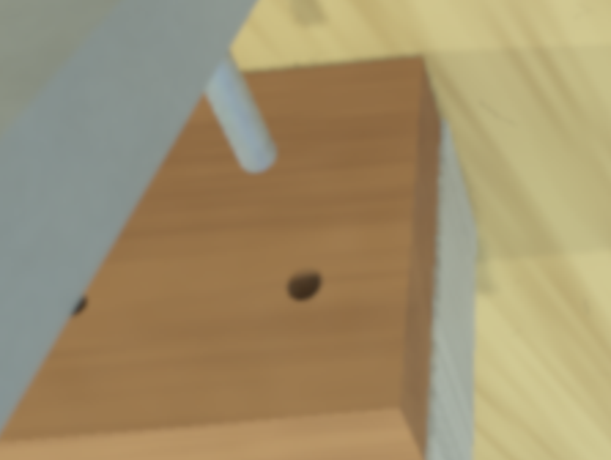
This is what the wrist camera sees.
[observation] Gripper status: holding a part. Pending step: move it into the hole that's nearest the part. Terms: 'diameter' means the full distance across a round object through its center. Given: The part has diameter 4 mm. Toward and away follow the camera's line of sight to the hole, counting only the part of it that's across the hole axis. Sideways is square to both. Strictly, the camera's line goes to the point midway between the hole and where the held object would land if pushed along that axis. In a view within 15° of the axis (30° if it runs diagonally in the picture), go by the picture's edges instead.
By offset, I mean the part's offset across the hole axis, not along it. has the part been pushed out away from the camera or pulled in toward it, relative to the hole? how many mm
pushed out away from the camera, 5.4 mm

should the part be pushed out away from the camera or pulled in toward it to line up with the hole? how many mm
pulled in toward the camera, 5.4 mm

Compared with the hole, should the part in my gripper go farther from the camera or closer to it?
It should go closer to the camera.
